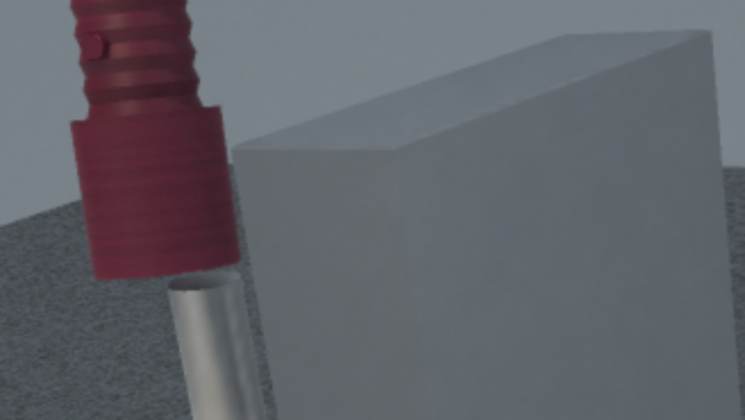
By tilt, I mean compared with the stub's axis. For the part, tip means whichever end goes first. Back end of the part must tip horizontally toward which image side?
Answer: Left
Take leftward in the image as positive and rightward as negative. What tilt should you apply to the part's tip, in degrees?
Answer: -3°
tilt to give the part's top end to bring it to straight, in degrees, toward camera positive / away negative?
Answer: +8°
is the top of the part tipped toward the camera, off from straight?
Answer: no
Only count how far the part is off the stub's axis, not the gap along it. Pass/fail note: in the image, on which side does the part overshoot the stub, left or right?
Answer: Left
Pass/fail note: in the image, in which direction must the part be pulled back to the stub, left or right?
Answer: Right
